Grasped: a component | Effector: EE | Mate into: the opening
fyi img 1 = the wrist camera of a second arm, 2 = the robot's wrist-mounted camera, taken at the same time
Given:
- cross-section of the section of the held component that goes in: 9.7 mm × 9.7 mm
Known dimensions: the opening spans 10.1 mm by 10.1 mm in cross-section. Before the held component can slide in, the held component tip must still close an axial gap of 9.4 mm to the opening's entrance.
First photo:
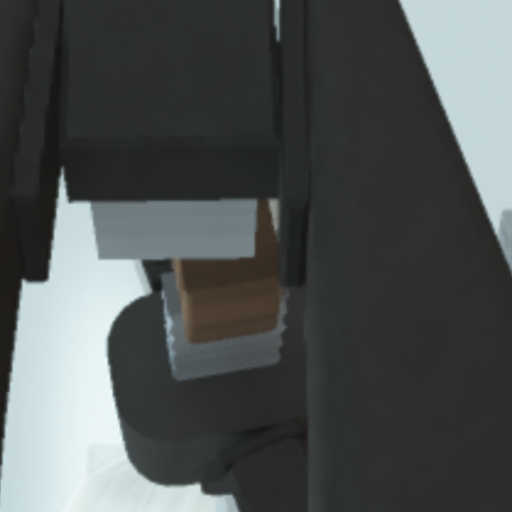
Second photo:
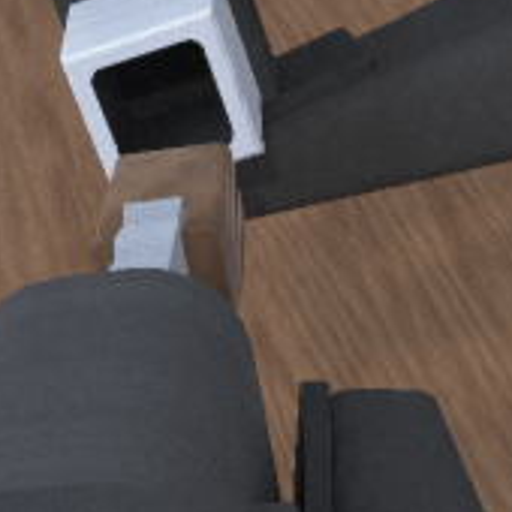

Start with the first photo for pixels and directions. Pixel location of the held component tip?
(225, 238)
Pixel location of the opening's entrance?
(175, 191)
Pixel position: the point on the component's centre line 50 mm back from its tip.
(223, 384)
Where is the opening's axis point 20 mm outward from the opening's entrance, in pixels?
(179, 282)
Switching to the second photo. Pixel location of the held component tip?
(182, 200)
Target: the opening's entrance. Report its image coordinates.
(163, 108)
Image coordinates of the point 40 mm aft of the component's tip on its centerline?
(131, 471)
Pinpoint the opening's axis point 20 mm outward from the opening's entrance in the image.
(157, 207)
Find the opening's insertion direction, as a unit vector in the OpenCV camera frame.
[-0.01, -0.55, 0.83]
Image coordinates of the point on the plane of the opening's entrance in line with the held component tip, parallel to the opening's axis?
(183, 154)
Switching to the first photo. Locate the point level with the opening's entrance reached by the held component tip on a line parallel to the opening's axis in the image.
(226, 193)
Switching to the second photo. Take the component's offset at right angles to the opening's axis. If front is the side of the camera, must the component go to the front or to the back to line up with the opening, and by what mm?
To the front, 4 mm.
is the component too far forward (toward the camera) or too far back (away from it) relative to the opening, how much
too far back, 4 mm
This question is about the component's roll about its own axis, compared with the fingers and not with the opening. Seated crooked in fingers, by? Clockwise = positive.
-11°
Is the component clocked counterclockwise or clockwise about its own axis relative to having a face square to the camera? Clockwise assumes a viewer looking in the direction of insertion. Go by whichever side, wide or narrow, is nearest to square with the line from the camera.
counterclockwise
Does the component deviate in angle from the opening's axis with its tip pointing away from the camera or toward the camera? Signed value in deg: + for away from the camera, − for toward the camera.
-2
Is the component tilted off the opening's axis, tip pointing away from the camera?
no
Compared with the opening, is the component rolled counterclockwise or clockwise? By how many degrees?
clockwise, 9°
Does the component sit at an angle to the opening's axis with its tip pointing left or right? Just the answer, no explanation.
right
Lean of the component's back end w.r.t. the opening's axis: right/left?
left
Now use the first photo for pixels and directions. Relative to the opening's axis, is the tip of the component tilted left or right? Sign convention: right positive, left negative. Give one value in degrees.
0
